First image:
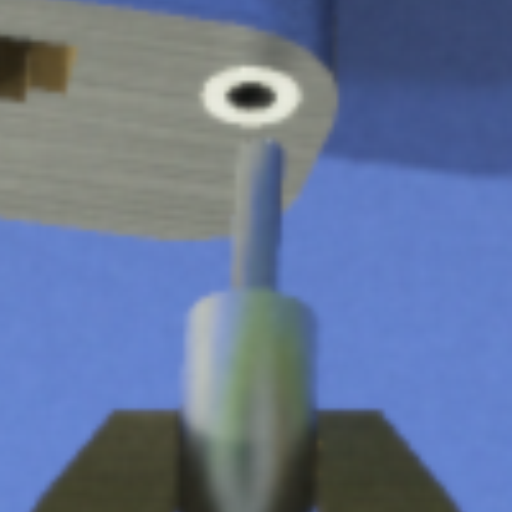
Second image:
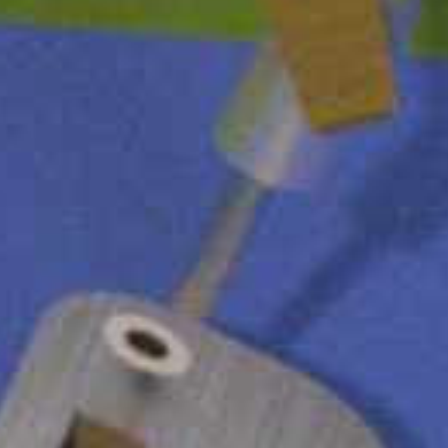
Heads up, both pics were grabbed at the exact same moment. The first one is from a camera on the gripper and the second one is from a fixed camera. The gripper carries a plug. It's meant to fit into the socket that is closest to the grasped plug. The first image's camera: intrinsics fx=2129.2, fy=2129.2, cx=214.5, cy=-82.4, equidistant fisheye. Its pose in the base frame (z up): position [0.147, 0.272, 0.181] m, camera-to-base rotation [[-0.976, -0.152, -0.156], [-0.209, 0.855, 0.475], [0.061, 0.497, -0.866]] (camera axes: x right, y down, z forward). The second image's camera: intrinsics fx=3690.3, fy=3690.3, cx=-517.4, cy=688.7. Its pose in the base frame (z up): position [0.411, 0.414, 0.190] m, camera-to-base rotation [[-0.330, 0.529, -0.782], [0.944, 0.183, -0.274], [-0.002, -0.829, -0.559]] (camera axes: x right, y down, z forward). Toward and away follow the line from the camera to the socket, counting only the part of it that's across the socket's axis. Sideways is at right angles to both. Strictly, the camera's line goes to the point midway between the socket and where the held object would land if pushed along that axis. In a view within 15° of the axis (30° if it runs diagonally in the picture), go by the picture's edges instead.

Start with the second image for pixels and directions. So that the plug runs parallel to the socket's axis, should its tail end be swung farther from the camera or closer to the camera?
Farther
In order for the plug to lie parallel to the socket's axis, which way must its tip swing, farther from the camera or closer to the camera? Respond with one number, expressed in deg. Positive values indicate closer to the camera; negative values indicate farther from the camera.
2
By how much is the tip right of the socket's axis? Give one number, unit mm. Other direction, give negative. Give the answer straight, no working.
1.5
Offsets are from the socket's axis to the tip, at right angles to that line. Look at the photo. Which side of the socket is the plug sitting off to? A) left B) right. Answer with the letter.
B
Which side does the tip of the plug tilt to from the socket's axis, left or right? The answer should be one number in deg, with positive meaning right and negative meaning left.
0
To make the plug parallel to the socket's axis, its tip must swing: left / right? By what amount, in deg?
0 degrees
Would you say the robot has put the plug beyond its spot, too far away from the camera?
Yes
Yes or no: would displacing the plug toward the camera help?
Yes
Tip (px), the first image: (261,146)
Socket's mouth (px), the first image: (251,96)
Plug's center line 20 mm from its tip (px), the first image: (251,344)
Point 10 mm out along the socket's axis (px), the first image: (251,191)
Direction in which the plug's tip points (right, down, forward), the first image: [0.05, -0.74, 0.67]
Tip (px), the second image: (184,311)
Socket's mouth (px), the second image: (146,344)
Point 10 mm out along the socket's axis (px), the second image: (194,257)
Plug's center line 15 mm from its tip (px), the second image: (255,179)
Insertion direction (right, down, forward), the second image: [-0.31, 0.72, 0.62]
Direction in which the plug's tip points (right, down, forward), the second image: [-0.29, 0.70, 0.65]
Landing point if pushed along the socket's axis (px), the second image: (165,346)
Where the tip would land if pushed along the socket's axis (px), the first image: (261,108)
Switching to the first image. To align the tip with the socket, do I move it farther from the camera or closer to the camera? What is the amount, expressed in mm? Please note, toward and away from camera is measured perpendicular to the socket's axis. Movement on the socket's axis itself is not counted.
1.8 mm closer
